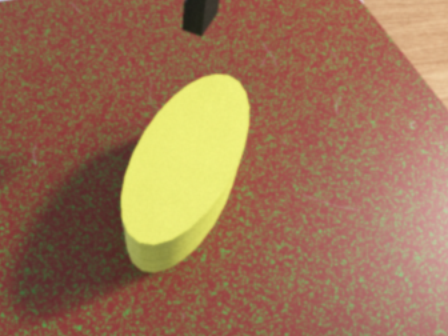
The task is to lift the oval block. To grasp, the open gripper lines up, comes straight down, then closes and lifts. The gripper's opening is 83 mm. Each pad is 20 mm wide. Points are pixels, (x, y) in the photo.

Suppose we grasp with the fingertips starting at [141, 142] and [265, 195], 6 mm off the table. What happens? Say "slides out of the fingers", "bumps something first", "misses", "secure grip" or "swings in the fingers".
secure grip
